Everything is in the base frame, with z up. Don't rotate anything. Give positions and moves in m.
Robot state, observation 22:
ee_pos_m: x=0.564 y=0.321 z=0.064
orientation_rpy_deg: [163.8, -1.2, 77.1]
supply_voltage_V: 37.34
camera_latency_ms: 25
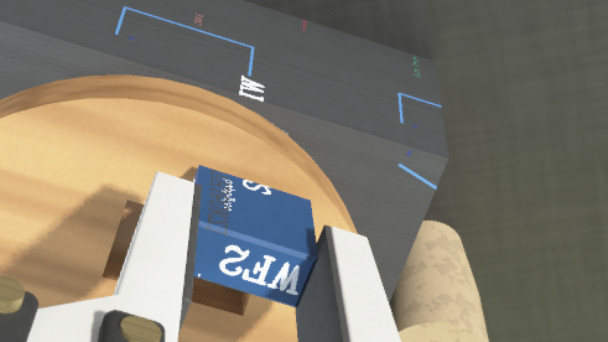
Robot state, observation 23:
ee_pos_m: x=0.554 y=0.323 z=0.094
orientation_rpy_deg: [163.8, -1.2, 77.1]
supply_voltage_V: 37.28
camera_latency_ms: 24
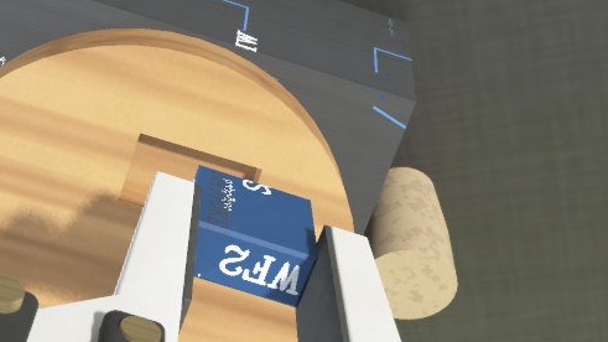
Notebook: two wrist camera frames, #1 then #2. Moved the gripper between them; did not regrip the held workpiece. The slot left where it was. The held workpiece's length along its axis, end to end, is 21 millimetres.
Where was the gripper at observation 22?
x=0.564 y=0.321 z=0.064

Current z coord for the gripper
0.094 m

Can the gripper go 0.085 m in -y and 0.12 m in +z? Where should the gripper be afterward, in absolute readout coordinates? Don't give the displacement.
x=0.554 y=0.238 z=0.214

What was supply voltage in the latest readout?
37.28 V
